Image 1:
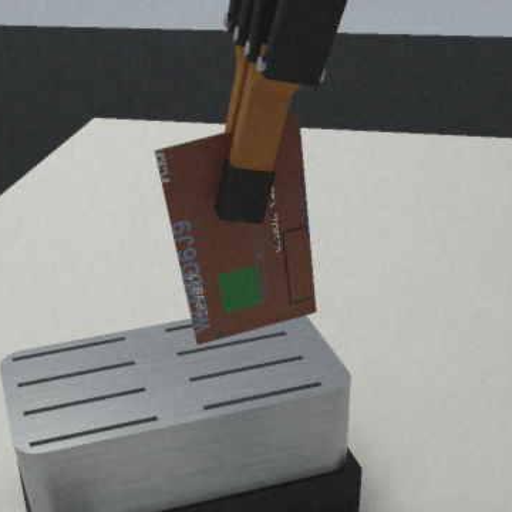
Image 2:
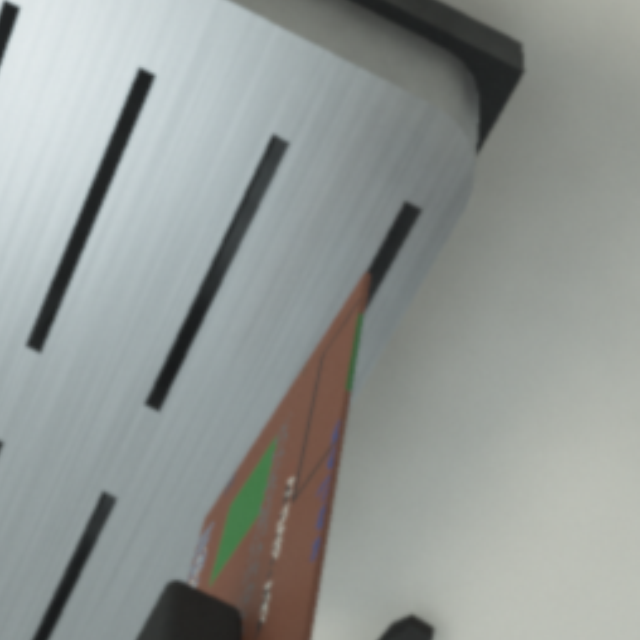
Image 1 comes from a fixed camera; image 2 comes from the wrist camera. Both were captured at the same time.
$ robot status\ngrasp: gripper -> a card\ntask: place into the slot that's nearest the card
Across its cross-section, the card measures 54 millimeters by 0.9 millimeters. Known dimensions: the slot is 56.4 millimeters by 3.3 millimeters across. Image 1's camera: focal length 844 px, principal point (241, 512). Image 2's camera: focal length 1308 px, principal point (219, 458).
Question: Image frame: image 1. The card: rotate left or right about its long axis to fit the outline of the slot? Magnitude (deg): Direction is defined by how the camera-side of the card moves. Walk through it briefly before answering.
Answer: Across its tip, its midline runs from (200, 344) to (313, 313)
Matched to the slot, that would run from (201, 345) to (312, 311)
So it's rolled about 3° left
Answer: Right, 3°
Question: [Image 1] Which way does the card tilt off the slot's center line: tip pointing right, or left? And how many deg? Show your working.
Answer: Tip at (257, 328)
50 mm back along its center line: (241, 223)
If it were straight, that would be at (253, 215)
The difference has a component of 12.6 px left
At about 2.55 px/mm, that's 12.6 / 2.55 = 4.9 mm
Its tail end leans asin(4.9 / 50) = 6° that way, so its tip points right
Answer: Right, 6°
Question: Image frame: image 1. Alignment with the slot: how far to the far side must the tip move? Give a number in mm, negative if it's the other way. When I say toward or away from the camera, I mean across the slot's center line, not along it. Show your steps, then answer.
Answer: Image 1: tip at (257, 328), slot at (263, 395)
Image 2: tip at (281, 405), slot at (337, 343)
Let g be the gap along the axis, d the offset away from image 1's camera, and s the offset to the right in image 1
s ≈ -1.9 mm
In image 1 it looks 29.0 mm out along the axis: 0.83 g + 0.56 d = 29.0
In image 2 it looks -5.7 mm across the axis (right is positive): -0.87 d + 0.49 s = -5.7
Solving: g = 31.2 mm, d = 5.5 mm
Answer: -5.5
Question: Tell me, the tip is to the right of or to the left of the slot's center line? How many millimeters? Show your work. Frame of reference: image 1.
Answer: Tip at (257, 328), slot at (263, 395)
Gap along the axis ≈ 31.3 mm
Pushed straight in, it lands at (258, 389)
Its miss has a component of 4.1 px left
Scale that way ≈ 2.19 px/mm
Offset = 4.1 / 2.19 = 1.9 mm
Answer: Left, 1.9 mm
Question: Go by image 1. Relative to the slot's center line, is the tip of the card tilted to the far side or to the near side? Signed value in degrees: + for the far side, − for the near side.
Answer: 6
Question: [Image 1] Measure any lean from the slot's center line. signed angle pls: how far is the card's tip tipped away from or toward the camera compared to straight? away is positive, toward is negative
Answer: +6°
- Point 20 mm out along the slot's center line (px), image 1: (262, 357)
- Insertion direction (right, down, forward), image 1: [0.04, 0.74, 0.67]
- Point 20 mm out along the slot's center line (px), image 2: (323, 391)
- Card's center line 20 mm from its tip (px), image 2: (262, 483)
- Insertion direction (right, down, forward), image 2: [0.19, -0.46, 0.87]
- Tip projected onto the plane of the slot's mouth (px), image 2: (307, 329)
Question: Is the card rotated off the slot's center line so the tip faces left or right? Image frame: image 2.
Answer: Left
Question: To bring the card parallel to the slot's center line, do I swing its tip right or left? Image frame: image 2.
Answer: Right
